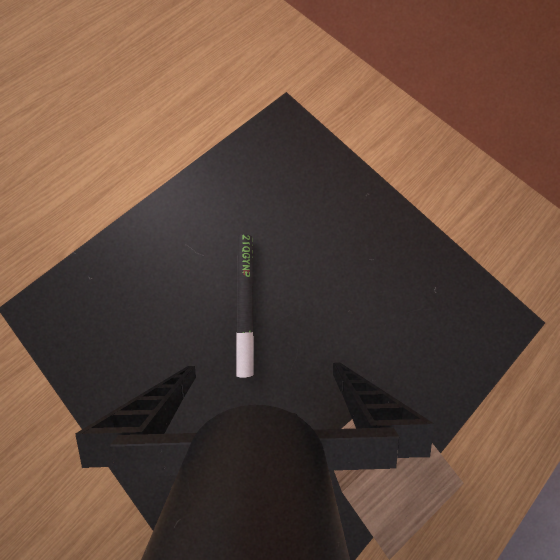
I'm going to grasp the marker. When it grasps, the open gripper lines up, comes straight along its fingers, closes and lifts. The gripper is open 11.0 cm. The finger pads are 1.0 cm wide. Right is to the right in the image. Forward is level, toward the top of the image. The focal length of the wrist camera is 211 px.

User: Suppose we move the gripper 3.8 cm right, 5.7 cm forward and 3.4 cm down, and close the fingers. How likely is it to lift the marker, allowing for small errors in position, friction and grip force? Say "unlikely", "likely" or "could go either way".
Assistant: unlikely

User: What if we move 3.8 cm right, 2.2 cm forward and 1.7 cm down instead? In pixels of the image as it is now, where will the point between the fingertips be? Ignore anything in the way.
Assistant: [308, 339]

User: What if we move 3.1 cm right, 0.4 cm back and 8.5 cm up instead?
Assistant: [328, 430]

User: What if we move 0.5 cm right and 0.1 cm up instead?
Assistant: [271, 370]

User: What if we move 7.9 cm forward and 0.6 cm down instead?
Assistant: [266, 275]
